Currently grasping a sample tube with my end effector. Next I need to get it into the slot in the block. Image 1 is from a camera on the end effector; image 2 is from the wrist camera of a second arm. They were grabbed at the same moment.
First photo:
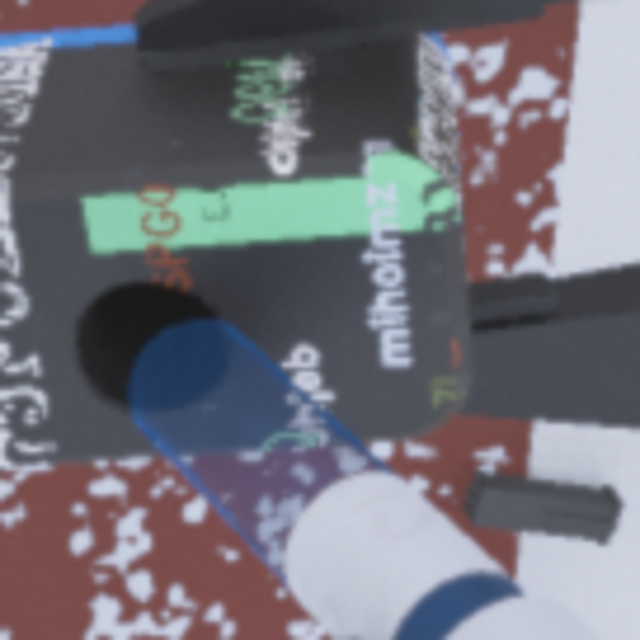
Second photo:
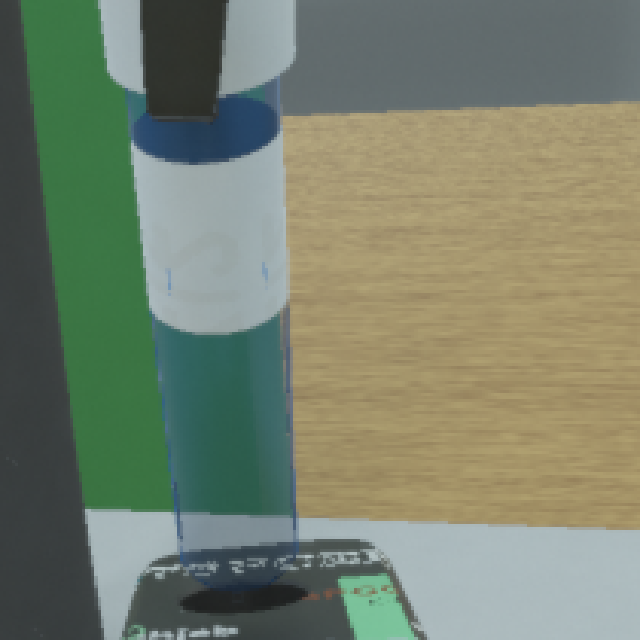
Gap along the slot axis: 4 mm
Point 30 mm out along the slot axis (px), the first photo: [108, 588]
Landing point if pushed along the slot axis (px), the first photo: [192, 347]
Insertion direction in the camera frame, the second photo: [0.09, 0.96, 0.25]
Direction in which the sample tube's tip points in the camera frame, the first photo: [-0.49, -0.41, 0.77]
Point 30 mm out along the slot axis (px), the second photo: [214, 255]
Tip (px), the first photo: [187, 378]
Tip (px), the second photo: [238, 555]
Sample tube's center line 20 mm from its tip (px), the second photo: [224, 365]

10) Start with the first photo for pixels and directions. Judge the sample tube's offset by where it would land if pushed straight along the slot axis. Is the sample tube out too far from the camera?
No

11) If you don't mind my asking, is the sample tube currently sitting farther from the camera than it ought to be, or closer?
closer
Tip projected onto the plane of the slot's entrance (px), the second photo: [242, 603]
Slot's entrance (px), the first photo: [151, 350]

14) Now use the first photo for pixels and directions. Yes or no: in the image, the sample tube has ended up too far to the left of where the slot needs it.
No

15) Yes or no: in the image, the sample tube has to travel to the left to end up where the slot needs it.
Yes

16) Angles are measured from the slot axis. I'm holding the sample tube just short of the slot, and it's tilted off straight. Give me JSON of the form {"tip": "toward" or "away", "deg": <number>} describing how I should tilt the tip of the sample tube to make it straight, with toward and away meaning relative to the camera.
{"tip": "toward", "deg": 9}

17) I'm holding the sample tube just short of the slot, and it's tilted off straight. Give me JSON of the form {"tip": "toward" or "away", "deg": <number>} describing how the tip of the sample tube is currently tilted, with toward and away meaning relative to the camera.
{"tip": "away", "deg": 9}

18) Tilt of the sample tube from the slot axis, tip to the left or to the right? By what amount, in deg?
28° left

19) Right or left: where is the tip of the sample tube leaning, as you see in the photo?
left
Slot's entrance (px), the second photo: [242, 594]
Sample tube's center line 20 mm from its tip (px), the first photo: [311, 499]

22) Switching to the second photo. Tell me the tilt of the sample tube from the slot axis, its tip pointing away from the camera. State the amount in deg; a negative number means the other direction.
29

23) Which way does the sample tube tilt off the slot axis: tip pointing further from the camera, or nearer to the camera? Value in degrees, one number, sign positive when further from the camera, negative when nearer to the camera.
29
